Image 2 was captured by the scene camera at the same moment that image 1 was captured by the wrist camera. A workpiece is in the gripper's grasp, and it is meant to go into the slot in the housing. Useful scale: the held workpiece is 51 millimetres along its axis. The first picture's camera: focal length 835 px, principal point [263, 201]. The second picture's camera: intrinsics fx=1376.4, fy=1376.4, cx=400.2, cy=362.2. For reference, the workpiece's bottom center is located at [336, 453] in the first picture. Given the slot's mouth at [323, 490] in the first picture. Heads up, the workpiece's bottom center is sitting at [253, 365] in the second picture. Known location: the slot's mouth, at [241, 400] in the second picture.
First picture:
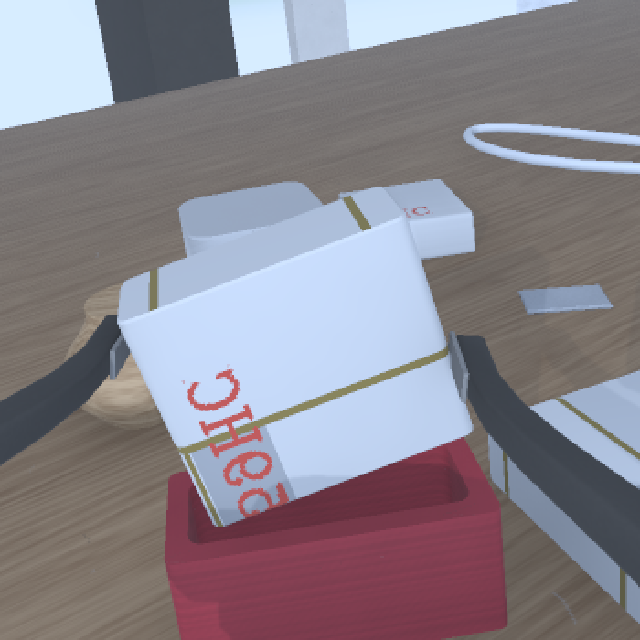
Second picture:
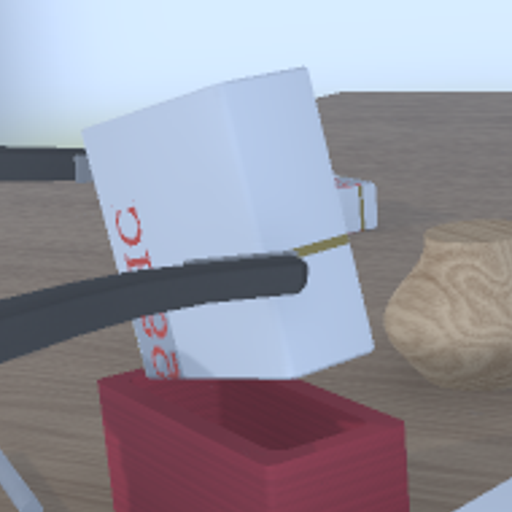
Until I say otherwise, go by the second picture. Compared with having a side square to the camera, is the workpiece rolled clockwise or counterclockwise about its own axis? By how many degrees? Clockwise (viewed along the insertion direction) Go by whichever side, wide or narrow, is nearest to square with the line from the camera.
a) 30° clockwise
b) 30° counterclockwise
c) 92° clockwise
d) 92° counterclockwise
b

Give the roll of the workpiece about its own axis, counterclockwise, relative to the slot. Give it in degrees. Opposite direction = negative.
2

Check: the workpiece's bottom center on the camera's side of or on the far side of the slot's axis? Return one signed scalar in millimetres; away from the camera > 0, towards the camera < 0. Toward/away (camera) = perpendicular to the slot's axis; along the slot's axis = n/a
-2.6

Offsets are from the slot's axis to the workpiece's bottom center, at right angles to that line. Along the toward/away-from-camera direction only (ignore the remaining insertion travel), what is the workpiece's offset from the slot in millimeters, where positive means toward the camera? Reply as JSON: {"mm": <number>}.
{"mm": 2.6}

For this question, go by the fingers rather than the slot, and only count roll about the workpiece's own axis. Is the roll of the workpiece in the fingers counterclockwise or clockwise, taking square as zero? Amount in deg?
13° counterclockwise

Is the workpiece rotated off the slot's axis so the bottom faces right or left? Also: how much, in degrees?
9° right

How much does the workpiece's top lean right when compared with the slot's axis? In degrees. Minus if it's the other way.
-9

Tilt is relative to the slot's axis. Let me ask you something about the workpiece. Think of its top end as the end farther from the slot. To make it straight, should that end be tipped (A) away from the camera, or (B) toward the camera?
B

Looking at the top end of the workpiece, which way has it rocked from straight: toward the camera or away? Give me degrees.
Away from the camera, 9°
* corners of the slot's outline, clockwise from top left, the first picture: [188, 483], [444, 441], [473, 499], [187, 546]
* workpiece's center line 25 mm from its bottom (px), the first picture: [299, 360]
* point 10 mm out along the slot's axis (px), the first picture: [318, 451]
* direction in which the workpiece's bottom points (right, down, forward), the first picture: [0.33, 0.88, 0.35]
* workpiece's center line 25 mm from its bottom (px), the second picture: [221, 238]
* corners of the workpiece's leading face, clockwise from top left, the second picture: [146, 377], [221, 353], [376, 350], [293, 379]
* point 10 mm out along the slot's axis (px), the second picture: [236, 351]
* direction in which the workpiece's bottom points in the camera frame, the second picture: [0.23, 0.96, 0.16]
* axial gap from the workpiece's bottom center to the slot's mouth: 7.7 mm
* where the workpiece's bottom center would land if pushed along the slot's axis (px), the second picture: [257, 402]
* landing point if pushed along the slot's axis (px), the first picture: [340, 484]

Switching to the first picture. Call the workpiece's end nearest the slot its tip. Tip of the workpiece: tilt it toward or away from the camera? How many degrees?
Toward, 4°
